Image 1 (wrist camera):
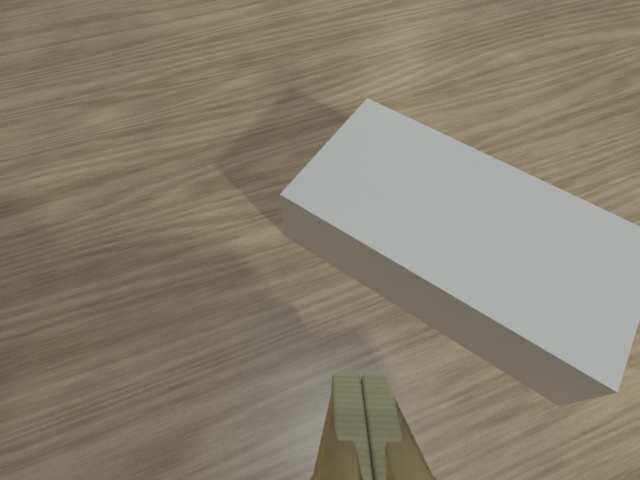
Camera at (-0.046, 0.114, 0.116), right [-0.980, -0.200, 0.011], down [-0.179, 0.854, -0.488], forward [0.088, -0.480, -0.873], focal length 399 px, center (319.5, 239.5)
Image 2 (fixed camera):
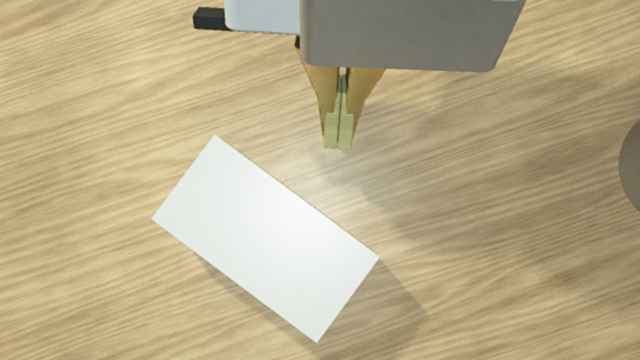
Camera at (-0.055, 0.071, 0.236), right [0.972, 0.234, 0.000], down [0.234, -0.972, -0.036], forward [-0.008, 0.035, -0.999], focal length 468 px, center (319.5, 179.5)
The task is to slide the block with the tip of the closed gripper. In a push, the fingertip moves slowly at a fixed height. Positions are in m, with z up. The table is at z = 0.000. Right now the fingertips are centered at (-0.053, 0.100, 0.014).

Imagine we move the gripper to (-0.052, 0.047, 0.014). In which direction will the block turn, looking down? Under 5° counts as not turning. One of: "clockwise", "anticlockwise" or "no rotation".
clockwise

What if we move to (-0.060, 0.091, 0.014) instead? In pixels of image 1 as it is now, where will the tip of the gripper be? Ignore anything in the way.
(392, 371)

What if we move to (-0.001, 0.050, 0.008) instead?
(220, 210)
